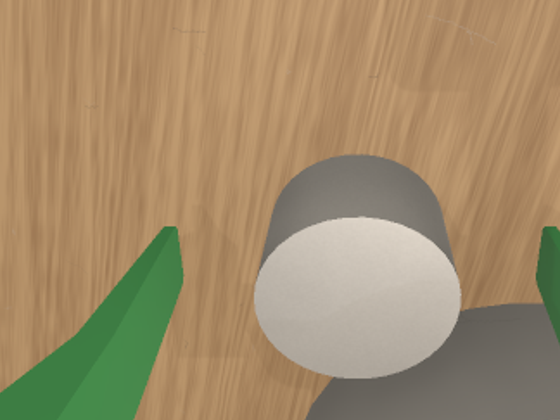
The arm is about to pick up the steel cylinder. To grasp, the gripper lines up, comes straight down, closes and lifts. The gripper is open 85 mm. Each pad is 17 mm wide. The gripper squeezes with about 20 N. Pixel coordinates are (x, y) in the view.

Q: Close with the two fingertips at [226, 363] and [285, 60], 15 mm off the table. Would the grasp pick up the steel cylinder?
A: No.
